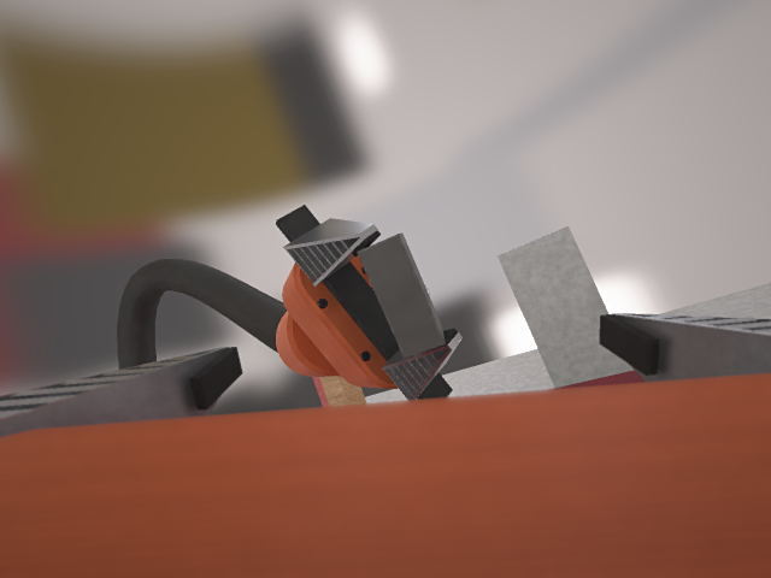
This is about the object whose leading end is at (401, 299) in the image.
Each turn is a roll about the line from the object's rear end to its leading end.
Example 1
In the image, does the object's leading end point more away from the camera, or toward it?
Toward
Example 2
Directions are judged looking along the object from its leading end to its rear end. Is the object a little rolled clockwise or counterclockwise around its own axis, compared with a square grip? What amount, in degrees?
Clockwise, 15 deg
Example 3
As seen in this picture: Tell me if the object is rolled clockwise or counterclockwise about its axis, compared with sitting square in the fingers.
Clockwise
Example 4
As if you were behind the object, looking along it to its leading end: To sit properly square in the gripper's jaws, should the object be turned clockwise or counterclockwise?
Clockwise
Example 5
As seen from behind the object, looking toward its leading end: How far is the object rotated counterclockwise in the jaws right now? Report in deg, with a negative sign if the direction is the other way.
15
